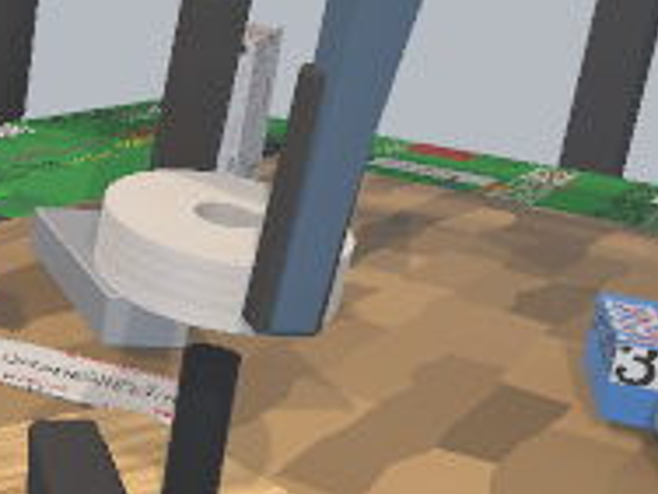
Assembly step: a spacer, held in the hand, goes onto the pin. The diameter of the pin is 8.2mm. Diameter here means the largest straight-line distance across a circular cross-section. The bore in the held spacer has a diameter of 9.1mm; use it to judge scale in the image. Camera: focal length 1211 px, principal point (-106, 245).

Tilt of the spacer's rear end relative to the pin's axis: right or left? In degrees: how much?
Right, 3°
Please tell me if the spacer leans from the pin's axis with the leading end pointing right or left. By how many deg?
Left, 3°
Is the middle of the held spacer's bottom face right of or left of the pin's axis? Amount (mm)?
Left, 1.5 mm
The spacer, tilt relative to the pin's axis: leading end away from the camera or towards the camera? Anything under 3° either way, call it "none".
Away
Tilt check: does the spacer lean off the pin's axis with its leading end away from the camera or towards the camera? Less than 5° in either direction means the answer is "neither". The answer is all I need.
Away
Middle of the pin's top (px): (212, 353)
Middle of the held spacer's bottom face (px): (213, 278)
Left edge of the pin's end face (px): (183, 348)
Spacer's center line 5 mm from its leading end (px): (220, 245)
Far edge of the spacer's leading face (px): (221, 235)
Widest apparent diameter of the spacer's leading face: 247 px
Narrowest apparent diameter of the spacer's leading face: 96 px
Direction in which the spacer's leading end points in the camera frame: [-0.09, 0.91, 0.41]
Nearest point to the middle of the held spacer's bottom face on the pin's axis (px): (224, 278)
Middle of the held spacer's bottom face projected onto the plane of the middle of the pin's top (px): (201, 353)
